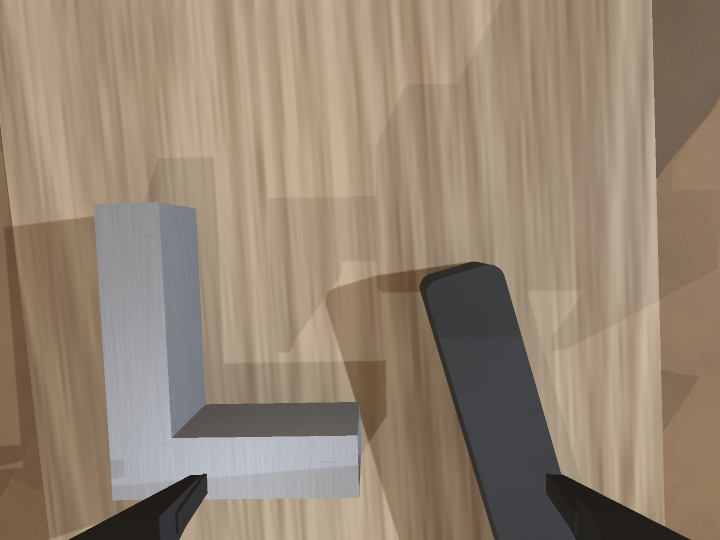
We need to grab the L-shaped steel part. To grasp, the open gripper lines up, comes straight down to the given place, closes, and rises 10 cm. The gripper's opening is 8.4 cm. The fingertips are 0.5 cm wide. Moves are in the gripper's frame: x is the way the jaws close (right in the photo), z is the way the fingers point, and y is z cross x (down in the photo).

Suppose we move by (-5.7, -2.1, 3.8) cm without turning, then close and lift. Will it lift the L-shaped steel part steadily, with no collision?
Yes.
